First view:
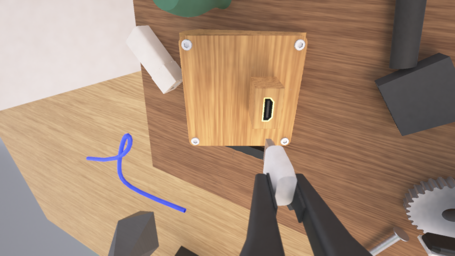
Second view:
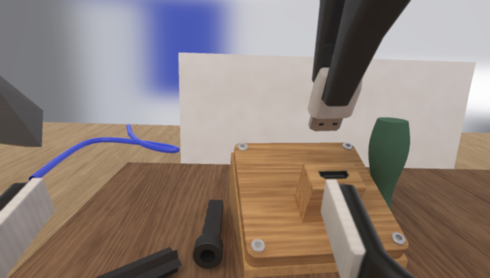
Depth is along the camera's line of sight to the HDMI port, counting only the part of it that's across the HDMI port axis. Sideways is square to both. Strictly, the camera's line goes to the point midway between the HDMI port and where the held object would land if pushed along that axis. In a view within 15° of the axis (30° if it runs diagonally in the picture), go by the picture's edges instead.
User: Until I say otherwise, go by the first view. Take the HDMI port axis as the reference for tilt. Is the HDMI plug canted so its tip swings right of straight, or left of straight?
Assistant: Left
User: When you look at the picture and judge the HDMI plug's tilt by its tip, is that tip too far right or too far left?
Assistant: The tip is too far left.
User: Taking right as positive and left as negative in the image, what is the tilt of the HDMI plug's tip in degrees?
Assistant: -3°
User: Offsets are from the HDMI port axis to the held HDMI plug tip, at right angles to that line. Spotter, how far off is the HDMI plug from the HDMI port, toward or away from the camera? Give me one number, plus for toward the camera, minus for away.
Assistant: -8.7 mm
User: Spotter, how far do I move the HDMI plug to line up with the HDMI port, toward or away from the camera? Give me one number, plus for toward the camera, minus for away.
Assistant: +8.7 mm
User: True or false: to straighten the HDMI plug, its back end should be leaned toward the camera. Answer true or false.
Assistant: true
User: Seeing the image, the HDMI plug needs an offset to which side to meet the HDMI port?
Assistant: The right
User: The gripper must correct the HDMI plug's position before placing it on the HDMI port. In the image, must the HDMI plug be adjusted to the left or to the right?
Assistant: To the right
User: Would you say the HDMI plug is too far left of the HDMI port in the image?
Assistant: Yes
